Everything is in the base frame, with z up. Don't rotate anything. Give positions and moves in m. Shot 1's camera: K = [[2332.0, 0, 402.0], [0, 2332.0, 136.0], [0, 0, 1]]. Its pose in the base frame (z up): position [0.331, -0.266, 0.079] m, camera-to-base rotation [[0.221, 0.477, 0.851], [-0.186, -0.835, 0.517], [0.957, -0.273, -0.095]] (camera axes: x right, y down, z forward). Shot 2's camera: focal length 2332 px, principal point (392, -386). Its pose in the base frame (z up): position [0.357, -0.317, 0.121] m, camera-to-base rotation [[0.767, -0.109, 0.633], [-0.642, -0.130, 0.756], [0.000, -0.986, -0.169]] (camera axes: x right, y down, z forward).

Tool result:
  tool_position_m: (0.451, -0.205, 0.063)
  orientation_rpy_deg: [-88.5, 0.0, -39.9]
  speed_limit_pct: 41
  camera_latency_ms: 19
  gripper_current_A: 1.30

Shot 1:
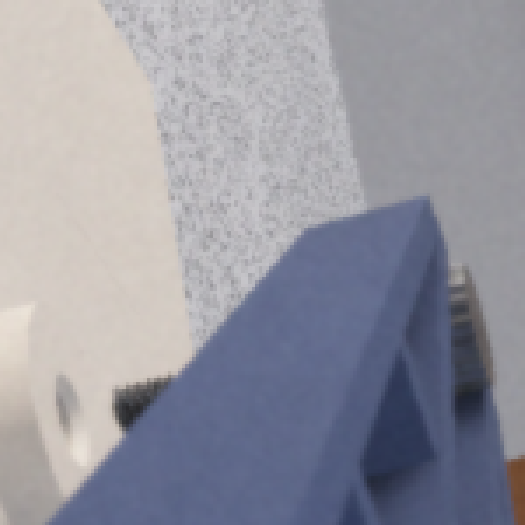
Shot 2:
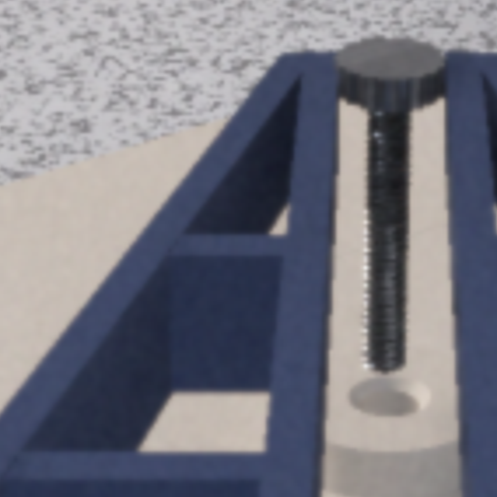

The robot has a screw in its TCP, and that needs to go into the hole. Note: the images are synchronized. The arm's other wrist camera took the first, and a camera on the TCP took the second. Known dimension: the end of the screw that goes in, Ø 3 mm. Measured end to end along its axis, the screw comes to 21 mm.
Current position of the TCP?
(0.451, -0.205, 0.063)

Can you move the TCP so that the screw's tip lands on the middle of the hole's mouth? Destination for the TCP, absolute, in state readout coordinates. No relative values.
(0.452, -0.204, 0.060)

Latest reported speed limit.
41%
